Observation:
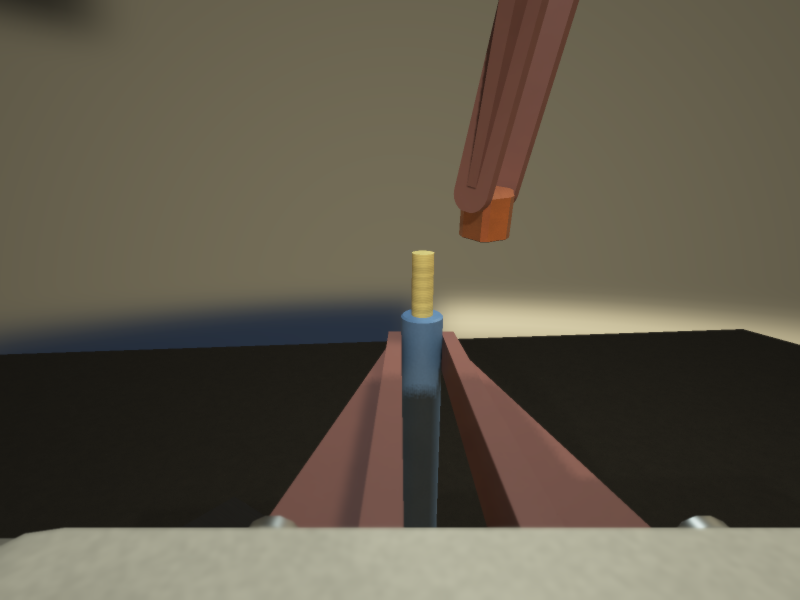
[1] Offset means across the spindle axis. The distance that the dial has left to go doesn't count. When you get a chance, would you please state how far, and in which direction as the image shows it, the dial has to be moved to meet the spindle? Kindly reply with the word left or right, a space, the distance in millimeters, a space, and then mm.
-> left 19.4 mm

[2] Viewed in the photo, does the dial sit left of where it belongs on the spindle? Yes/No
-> No

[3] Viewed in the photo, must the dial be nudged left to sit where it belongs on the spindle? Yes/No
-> Yes

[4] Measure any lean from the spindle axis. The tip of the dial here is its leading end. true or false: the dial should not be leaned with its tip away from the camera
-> true

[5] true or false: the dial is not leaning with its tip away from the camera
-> false

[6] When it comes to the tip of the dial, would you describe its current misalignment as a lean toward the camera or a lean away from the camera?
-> Away

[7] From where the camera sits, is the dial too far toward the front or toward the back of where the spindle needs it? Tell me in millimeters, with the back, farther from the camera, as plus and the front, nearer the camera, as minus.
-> +28.5 mm
